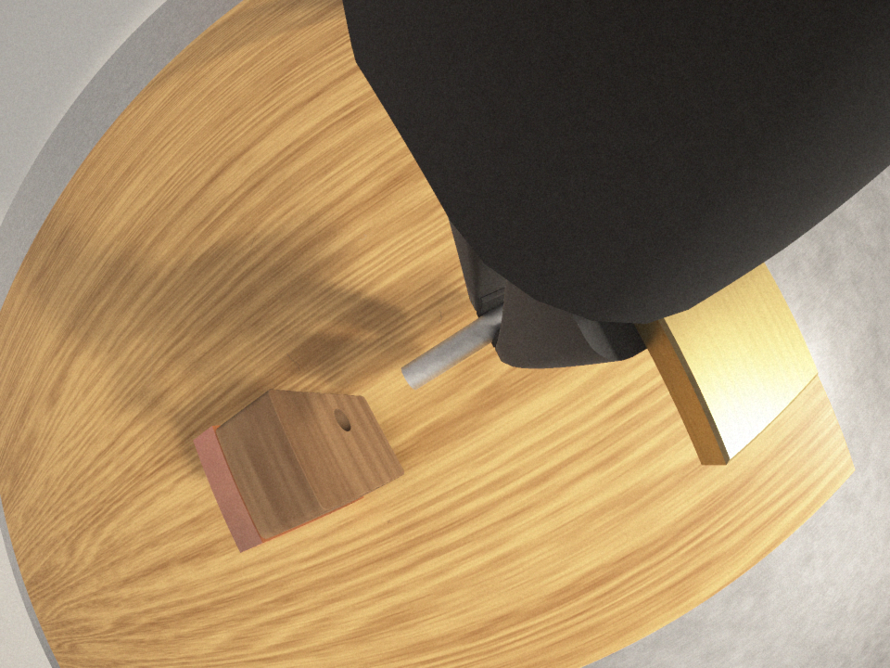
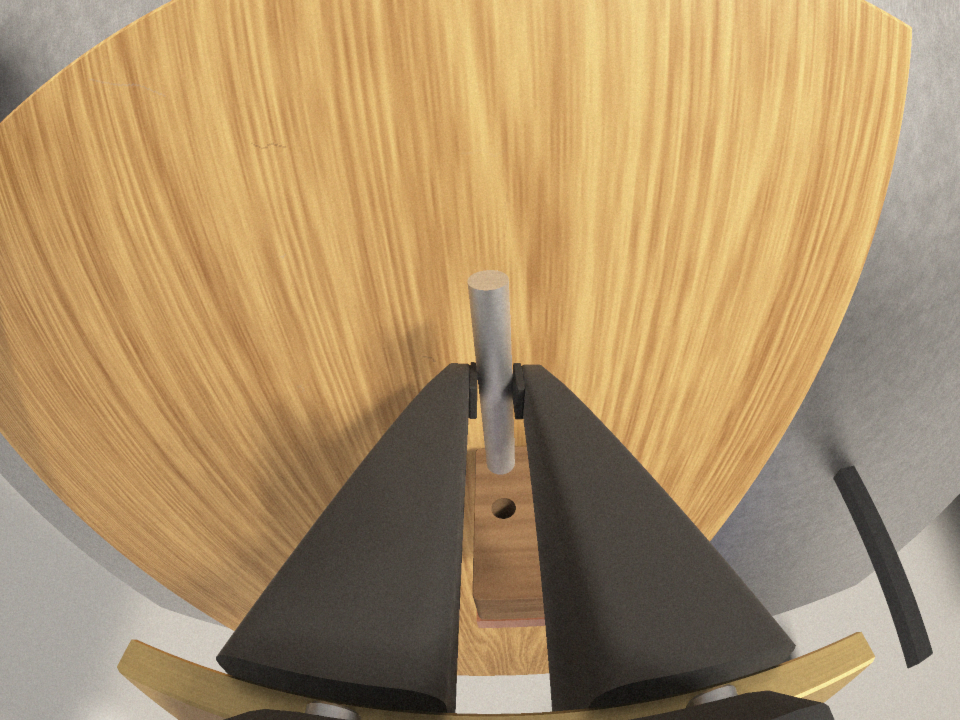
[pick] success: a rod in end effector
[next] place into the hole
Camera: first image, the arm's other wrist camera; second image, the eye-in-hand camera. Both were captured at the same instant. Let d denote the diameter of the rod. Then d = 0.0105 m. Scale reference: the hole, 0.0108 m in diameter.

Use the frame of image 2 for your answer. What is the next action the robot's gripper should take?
It's lined up and straight, so guide it straight in.
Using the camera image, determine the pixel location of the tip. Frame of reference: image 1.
(408, 378)
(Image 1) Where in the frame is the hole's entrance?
(342, 420)
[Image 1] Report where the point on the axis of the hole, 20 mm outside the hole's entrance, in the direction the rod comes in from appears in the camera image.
(380, 396)
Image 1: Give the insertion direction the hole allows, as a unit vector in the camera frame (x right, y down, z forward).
[-0.84, 0.54, 0.11]
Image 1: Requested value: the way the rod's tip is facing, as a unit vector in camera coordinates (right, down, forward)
[-0.84, 0.54, 0.12]
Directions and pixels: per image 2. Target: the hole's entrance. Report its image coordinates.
(503, 508)
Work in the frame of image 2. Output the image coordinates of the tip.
(500, 463)
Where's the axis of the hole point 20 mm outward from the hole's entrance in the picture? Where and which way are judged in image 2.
(502, 483)
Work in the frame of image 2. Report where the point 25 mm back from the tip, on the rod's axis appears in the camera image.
(497, 418)
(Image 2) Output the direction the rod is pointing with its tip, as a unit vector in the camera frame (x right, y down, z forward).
[0.07, 0.76, 0.64]
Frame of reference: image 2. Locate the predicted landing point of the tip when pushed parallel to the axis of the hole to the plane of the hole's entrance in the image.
(503, 508)
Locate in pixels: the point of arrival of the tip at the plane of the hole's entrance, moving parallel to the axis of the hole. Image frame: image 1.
(342, 420)
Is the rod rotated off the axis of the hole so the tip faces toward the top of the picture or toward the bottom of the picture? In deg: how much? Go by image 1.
0 deg
